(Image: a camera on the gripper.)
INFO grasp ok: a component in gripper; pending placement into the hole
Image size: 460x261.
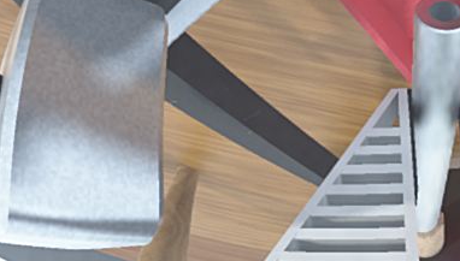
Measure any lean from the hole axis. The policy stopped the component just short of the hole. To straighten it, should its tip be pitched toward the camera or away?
Its tip should be pitched toward the camera.
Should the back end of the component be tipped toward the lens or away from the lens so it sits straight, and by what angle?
Away from the lens, 6.2°
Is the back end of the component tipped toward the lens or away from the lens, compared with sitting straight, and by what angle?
Toward the lens, 6.2°
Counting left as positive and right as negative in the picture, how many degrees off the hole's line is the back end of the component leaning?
-4.3°
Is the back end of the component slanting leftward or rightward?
It slants rightward.
